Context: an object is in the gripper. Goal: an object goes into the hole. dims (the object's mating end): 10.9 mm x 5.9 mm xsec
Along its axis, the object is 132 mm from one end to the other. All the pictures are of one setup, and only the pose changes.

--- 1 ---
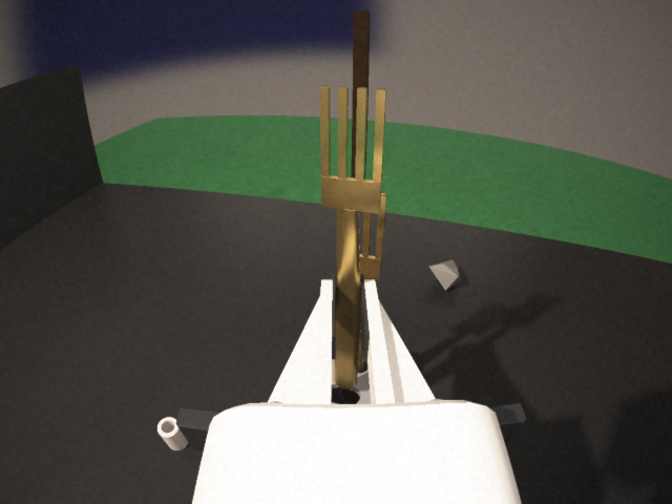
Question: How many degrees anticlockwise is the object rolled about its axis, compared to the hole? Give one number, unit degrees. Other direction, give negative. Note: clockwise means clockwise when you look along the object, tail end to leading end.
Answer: 0

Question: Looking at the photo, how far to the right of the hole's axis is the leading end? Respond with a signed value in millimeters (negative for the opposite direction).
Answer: 0.8

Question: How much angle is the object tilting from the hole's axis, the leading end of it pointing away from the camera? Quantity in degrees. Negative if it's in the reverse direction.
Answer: 0

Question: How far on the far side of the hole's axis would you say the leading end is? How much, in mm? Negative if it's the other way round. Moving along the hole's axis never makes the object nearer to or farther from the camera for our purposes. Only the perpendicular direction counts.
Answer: 1.5

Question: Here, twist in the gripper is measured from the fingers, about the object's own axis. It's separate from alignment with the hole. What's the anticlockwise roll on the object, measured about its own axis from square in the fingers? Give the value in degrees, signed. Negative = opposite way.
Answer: -16

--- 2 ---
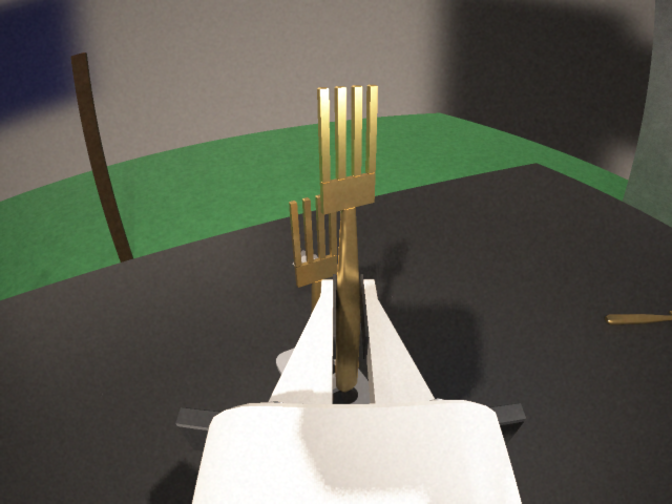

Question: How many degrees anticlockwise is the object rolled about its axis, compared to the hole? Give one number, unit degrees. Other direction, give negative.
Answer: 0

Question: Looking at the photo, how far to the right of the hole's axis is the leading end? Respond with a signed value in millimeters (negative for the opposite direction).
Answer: 2.4

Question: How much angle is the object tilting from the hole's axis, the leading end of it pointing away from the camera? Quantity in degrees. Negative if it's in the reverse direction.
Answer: 0

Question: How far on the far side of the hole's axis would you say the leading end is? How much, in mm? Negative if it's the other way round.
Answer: -0.3

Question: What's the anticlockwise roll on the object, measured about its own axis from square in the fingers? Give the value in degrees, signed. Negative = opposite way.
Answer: 29

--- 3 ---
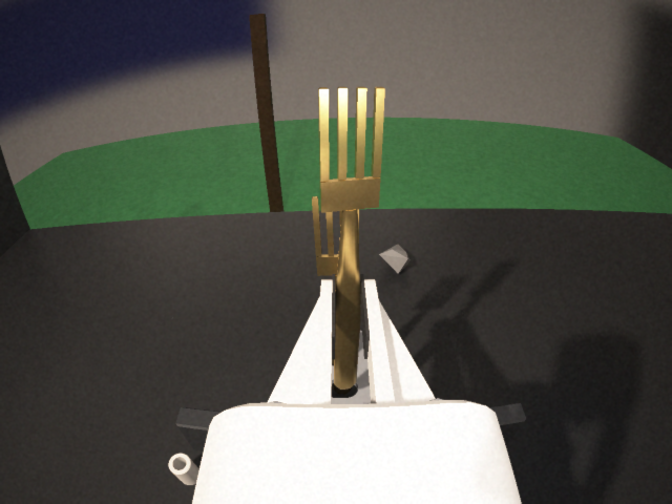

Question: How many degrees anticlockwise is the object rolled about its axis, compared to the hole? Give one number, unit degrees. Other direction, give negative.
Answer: 12

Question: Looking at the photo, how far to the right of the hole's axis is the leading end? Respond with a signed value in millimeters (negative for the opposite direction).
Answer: 1.7

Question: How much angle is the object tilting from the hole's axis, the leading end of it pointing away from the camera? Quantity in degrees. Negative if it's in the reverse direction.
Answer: 0

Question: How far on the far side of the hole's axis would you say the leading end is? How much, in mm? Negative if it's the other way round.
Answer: -6.4

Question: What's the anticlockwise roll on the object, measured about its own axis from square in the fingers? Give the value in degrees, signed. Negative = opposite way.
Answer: 12

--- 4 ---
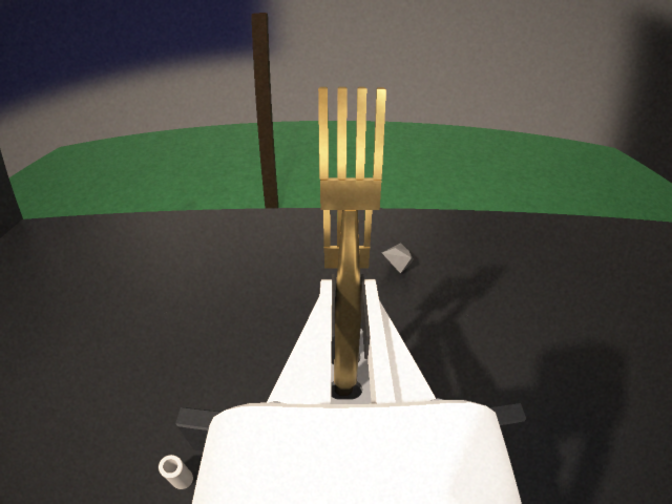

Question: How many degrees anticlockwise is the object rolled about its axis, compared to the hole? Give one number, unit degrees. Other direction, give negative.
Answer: 0

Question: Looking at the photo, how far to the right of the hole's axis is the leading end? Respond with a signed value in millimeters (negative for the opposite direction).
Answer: 0.0

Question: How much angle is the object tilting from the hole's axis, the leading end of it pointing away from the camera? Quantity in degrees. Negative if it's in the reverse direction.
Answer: 0

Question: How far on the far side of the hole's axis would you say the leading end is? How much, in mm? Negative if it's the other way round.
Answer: 0.0

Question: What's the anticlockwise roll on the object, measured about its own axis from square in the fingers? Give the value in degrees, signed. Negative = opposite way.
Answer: 0

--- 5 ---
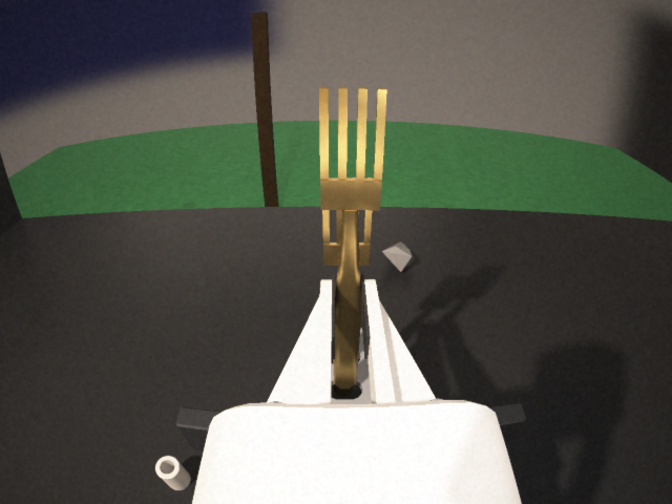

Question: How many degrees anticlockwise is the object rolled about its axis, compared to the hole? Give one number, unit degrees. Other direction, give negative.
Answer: 0

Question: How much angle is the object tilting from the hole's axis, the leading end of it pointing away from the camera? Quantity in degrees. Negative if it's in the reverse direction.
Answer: 0

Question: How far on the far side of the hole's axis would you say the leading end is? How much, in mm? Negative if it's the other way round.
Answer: 1.8

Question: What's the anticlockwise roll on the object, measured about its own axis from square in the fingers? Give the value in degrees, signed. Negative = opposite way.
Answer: 0

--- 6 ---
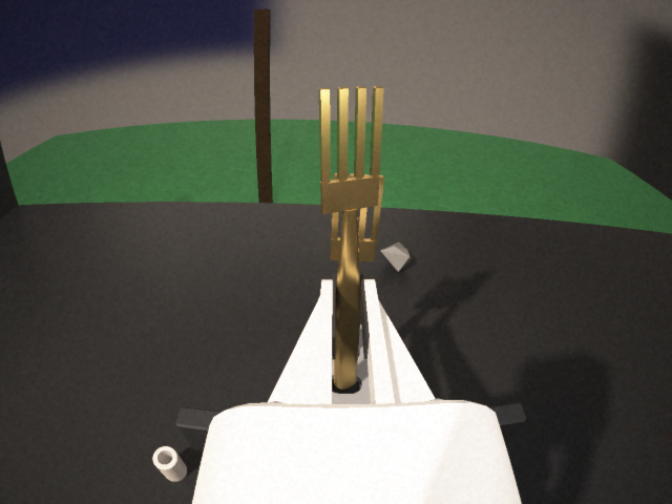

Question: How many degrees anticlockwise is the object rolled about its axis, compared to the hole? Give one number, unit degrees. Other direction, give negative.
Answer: 20

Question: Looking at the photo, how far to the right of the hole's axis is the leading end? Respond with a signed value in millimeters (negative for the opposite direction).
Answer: 0.3

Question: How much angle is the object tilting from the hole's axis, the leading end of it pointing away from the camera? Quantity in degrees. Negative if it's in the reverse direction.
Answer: 0

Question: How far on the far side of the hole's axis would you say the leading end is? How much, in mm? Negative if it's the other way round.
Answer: -1.8

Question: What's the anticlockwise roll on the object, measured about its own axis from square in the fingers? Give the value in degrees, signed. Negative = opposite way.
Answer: 20

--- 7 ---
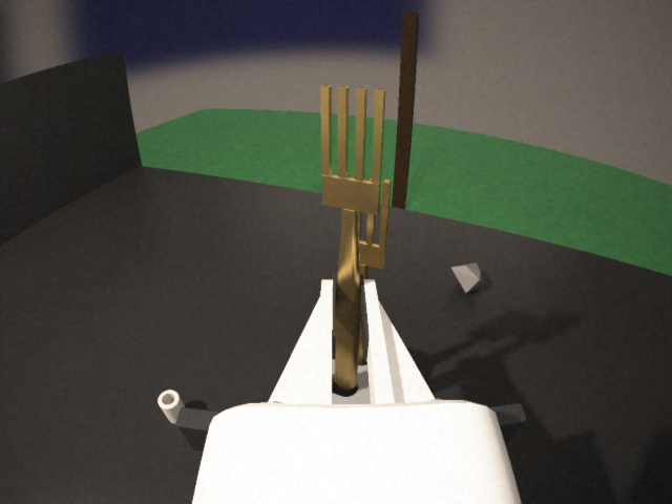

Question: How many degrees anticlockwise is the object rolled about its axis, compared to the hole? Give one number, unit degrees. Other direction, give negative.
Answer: 0

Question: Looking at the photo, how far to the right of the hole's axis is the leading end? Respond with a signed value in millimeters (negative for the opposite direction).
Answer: 2.0

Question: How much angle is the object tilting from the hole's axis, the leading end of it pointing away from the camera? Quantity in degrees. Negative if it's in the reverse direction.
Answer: 0

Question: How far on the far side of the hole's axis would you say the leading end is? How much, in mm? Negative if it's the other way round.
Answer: -0.8

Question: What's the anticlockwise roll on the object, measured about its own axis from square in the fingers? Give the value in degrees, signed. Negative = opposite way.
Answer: -24

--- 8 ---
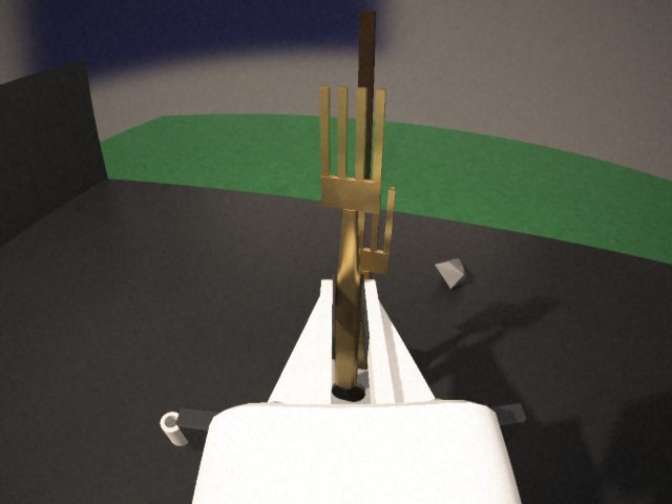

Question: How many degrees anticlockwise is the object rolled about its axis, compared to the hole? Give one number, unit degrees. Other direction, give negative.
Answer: 0

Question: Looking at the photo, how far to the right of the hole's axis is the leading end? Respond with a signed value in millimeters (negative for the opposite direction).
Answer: -1.7

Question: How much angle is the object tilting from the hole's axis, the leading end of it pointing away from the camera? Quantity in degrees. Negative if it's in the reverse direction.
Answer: 0

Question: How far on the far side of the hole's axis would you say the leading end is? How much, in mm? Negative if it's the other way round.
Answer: 0.5

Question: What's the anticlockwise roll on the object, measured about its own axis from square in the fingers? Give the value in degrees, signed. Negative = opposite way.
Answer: -17
